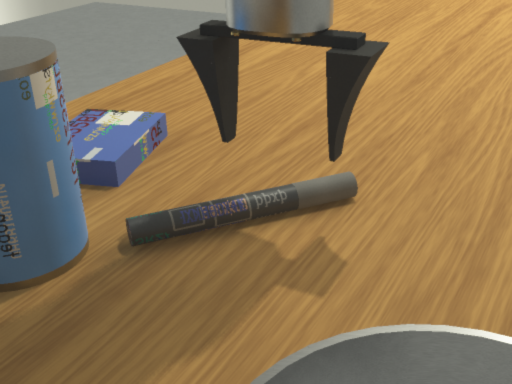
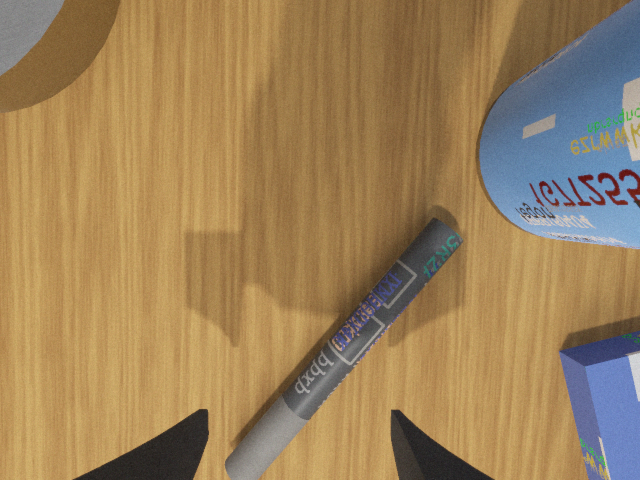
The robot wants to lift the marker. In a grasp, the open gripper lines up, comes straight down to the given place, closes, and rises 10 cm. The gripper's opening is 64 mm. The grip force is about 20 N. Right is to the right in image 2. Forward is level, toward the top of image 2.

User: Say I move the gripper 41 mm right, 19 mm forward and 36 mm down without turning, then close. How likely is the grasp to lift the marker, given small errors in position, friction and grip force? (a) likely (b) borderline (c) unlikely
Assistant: b

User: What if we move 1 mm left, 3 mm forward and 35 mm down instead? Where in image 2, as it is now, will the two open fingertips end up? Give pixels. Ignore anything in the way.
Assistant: (229, 374) and (375, 374)

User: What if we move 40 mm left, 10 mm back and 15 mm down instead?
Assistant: (119, 427) and (281, 427)

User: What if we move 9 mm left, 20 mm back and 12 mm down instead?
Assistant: (194, 455) and (360, 456)

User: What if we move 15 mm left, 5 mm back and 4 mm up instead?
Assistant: (161, 443) and (347, 444)

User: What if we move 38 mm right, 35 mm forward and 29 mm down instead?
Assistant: (318, 306) and (473, 306)
